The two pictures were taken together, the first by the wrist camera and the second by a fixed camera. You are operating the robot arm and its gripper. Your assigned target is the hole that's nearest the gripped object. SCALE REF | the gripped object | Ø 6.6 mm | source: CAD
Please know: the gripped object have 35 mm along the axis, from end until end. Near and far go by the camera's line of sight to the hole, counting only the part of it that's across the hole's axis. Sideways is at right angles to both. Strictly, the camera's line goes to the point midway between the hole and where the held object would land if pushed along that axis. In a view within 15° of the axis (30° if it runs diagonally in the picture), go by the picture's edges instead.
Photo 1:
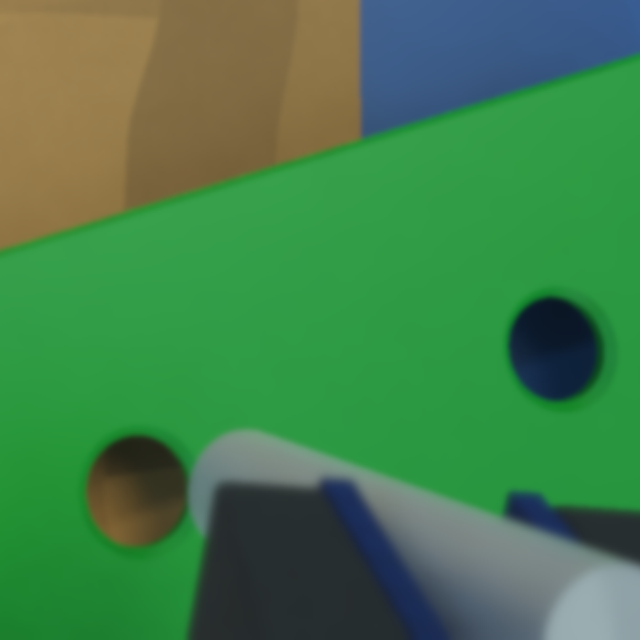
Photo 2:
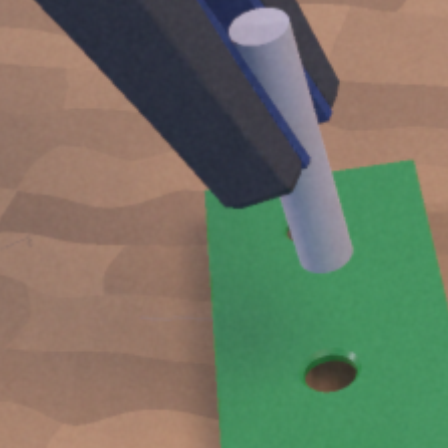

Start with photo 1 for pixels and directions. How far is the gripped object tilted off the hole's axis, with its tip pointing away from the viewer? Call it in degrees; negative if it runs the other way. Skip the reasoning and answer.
-6

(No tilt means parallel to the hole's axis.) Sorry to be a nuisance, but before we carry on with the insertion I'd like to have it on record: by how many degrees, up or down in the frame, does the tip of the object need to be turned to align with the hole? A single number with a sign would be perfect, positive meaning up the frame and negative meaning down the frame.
-2°

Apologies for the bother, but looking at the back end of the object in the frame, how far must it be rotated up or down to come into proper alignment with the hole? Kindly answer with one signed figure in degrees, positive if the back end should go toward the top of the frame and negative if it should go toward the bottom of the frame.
+2°
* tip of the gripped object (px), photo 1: (245, 492)
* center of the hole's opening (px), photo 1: (141, 491)
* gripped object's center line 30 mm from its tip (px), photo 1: (550, 624)
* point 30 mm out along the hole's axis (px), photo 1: (305, 552)
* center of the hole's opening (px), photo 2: (330, 369)
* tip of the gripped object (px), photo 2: (325, 253)
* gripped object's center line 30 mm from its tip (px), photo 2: (269, 61)
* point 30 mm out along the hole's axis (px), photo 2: (301, 187)
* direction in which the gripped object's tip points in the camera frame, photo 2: [0.12, 0.73, 0.68]
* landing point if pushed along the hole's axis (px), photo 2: (343, 371)
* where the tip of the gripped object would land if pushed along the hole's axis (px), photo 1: (144, 461)

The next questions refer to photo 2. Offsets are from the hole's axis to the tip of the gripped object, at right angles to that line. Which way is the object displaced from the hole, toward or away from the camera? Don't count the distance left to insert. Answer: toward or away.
toward

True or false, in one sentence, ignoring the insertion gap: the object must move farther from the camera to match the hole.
True, it must move farther from the camera.
